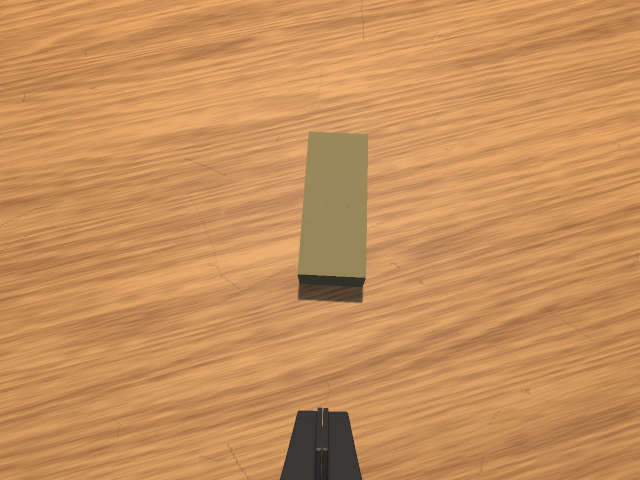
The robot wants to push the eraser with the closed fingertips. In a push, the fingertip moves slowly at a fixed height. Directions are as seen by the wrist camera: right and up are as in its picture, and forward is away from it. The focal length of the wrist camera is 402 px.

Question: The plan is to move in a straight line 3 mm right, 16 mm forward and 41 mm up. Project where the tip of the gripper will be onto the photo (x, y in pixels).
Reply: (331, 271)

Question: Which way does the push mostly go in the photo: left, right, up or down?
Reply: up

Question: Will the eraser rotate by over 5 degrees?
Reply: No.
